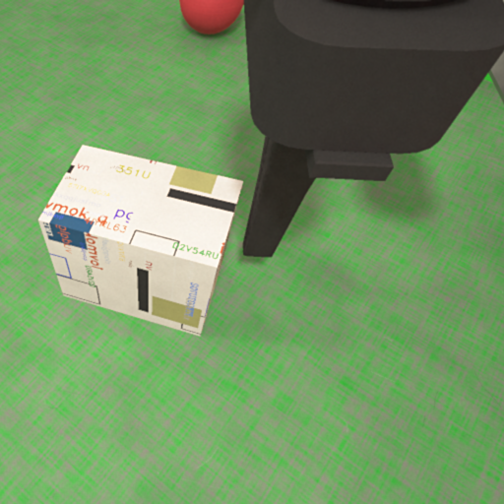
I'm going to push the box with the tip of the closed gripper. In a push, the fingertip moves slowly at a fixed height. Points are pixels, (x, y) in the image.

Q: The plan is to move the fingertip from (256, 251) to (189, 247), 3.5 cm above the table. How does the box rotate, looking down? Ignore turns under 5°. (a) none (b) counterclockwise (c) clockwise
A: a
